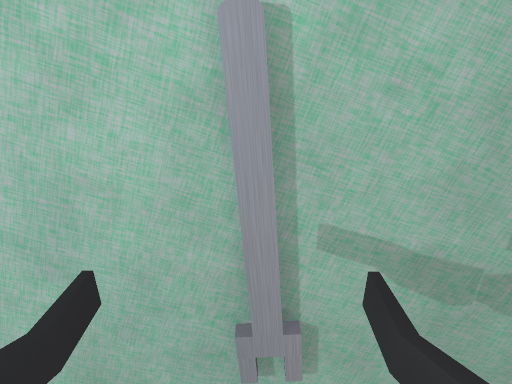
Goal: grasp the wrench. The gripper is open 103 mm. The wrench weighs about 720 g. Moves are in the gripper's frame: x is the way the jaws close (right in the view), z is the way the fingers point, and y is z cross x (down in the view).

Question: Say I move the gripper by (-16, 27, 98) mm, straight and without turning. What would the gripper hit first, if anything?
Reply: The table
